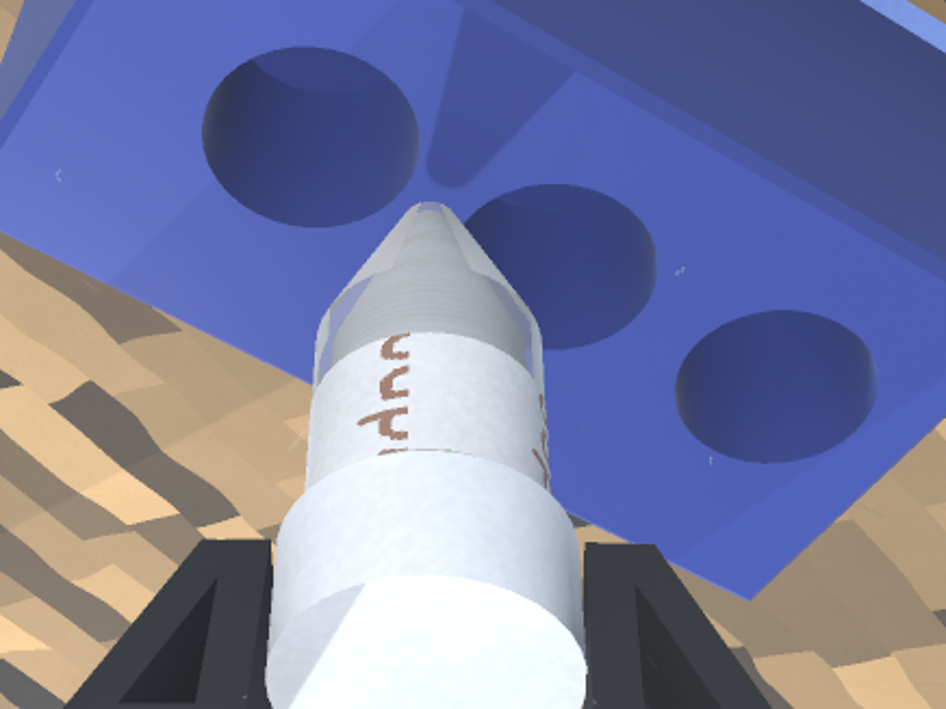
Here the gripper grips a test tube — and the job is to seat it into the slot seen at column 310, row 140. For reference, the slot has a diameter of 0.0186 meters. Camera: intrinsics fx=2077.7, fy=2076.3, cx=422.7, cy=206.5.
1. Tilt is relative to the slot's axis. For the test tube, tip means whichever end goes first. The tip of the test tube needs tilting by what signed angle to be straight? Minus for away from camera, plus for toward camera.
-3°
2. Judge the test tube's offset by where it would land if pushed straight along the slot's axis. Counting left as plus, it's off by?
-11 mm
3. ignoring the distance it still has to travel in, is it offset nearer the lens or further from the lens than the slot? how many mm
further from the lens, 6 mm
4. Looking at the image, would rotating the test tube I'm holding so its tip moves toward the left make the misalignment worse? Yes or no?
Yes
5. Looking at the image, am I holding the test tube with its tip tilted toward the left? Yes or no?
Yes
